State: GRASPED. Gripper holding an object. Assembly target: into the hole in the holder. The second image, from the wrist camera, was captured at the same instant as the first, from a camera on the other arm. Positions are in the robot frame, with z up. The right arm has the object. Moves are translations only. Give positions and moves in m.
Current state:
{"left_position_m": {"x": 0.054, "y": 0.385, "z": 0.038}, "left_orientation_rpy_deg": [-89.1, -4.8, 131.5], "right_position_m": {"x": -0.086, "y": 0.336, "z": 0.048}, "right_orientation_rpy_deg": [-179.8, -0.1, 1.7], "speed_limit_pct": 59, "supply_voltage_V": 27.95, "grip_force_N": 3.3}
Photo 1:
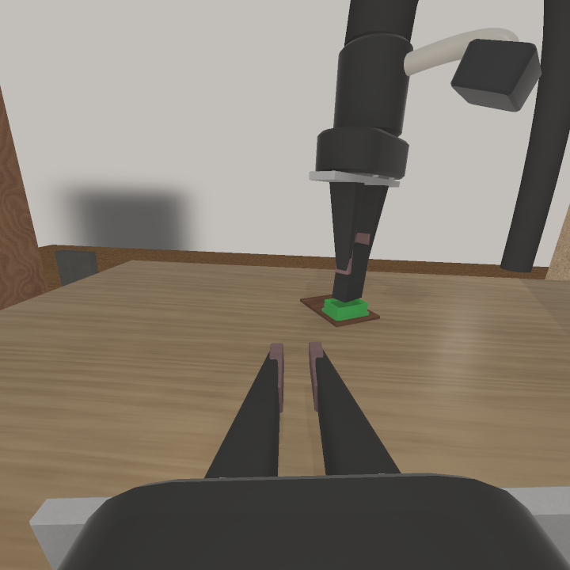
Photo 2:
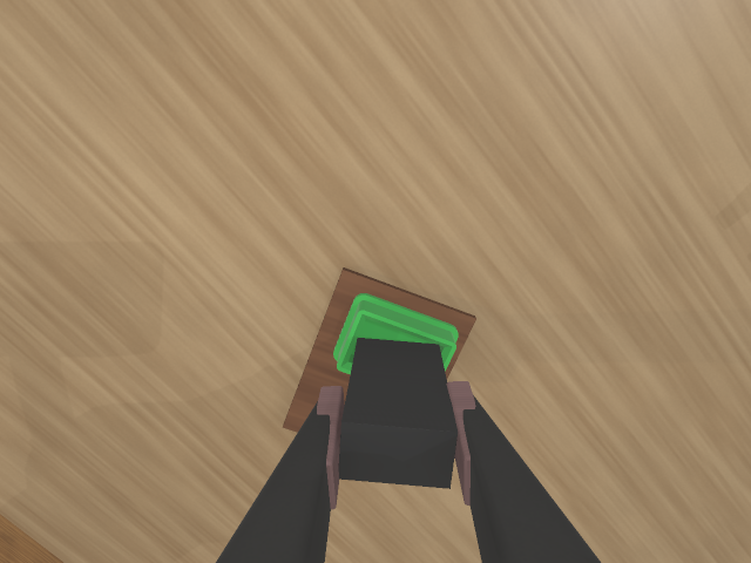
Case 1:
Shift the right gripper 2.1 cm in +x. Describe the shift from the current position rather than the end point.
{"x": 0.021, "y": 0.000, "z": 0.000}
